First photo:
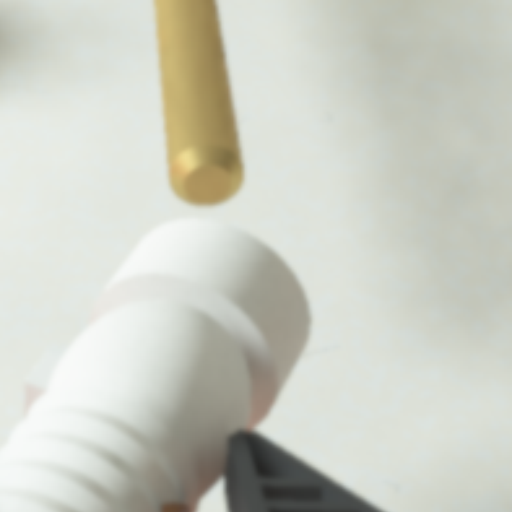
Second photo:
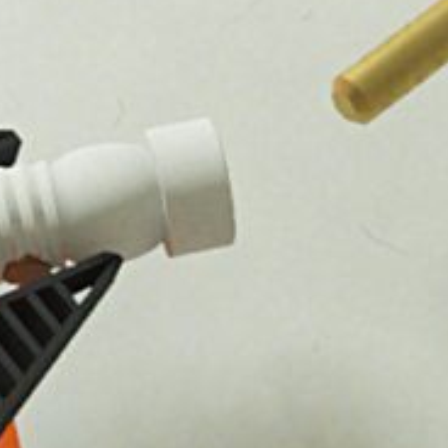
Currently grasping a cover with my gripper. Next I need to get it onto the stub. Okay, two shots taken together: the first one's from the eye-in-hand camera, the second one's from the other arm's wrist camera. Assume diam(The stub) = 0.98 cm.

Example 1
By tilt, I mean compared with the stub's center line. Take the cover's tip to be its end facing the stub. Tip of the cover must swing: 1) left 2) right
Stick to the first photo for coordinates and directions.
1
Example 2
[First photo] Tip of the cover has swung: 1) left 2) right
2
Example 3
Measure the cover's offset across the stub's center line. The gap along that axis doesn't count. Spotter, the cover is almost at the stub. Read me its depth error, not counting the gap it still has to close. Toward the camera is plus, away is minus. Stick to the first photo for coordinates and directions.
+4.1 mm
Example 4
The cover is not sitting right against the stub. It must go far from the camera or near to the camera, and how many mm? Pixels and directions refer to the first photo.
Far from the camera, by 4.1 mm.
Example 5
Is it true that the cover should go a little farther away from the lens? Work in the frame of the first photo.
Yes
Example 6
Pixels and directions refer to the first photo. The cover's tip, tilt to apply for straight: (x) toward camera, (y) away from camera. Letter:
x
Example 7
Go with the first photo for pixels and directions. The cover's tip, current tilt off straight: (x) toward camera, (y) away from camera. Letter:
y
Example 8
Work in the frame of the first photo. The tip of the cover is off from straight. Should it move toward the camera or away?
toward
